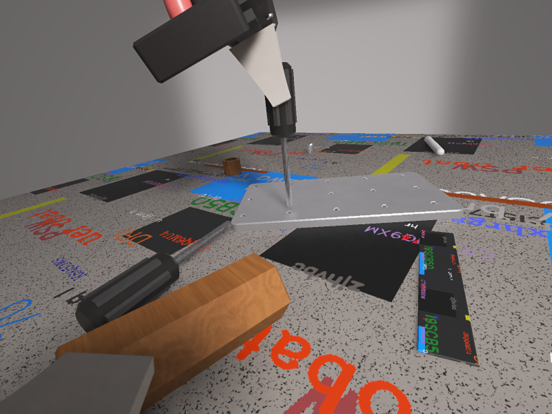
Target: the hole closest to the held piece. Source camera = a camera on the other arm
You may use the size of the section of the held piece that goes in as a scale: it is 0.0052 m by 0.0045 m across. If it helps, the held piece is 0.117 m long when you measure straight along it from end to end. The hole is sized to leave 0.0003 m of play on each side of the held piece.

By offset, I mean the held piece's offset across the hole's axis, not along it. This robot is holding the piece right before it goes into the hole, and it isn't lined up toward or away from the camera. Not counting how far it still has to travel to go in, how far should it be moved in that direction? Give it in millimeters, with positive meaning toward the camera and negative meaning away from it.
+9 mm

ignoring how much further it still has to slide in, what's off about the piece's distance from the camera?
it's too far

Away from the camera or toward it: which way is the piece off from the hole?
away
